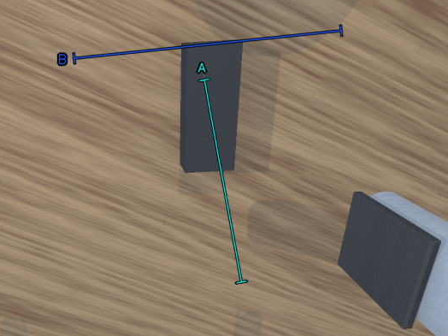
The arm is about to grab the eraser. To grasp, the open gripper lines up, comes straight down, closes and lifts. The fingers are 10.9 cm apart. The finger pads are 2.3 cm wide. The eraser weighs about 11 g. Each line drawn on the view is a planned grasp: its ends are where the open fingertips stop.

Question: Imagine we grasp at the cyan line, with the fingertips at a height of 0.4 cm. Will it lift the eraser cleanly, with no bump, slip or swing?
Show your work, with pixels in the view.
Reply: Open fingertips: [204, 79] and [241, 282]
Way in: a finger hits the eraser at [186, 83].
Answer: No.
